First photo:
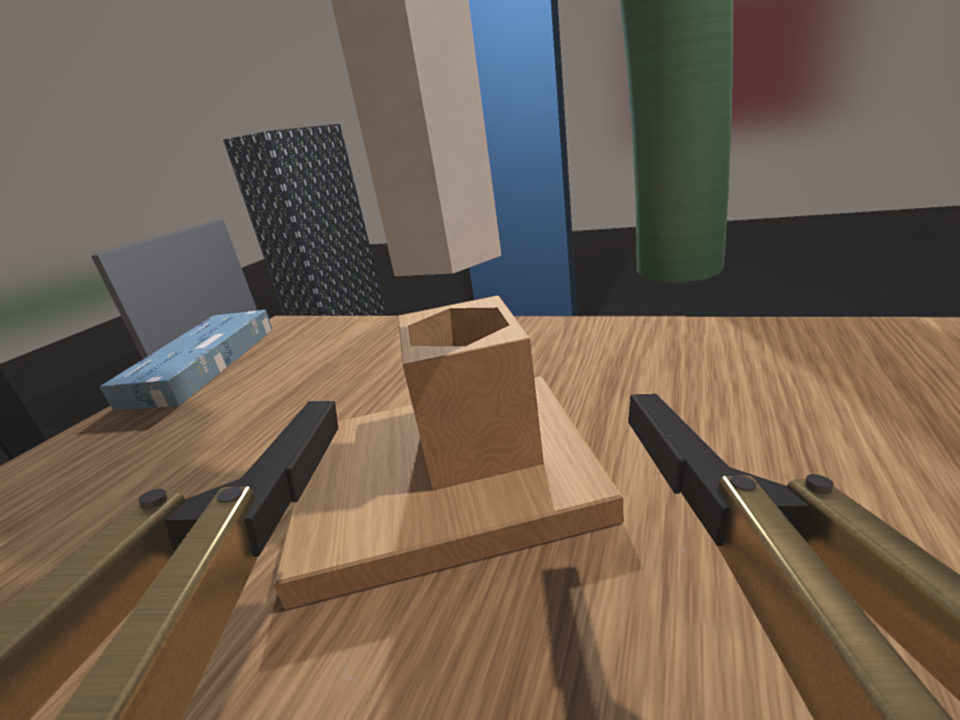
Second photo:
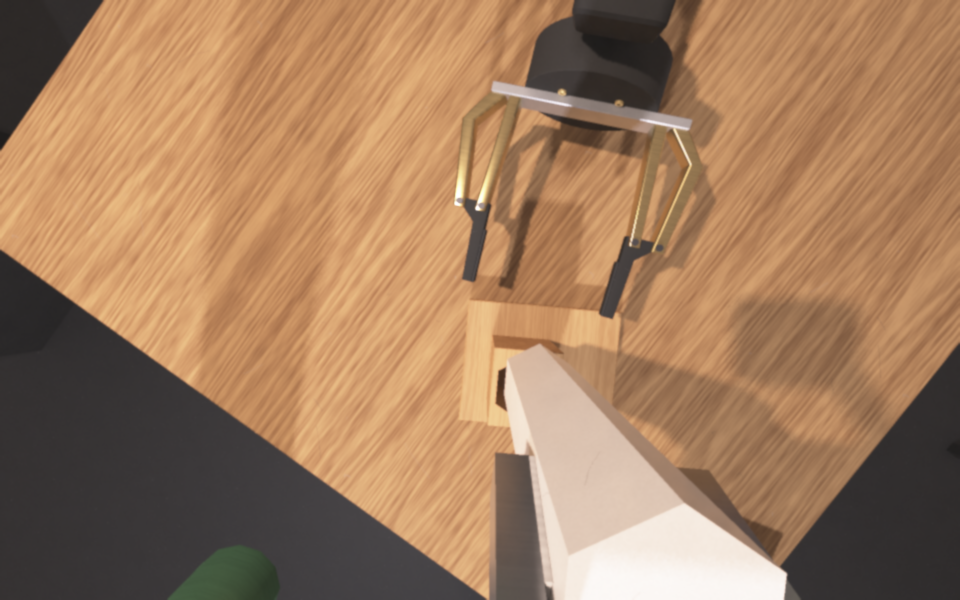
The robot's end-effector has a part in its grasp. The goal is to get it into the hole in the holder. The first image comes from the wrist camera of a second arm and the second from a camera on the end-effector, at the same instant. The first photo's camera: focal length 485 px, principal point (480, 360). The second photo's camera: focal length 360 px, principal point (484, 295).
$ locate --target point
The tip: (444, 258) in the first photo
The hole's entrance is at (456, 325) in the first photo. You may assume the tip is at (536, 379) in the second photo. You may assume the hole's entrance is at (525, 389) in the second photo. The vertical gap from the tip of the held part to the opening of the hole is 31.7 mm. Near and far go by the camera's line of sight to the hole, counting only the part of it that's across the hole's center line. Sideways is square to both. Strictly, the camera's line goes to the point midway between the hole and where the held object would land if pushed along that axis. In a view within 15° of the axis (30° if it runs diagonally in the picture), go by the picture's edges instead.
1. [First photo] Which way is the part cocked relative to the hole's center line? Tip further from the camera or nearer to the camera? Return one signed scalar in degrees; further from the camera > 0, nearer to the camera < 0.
0
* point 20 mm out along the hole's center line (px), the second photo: (529, 399)
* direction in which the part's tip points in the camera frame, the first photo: [0.15, 0.89, 0.43]
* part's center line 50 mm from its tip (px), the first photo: (415, 98)
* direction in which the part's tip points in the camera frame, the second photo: [0.00, -0.04, 1.00]
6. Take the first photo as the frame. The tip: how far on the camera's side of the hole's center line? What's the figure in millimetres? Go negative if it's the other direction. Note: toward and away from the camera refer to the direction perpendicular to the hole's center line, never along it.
16.1
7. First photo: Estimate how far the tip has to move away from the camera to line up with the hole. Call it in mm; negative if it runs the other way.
16.1
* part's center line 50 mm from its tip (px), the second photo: (553, 409)
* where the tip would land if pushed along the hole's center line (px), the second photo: (529, 366)
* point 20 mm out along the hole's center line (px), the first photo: (448, 278)
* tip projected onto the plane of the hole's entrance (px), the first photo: (459, 340)
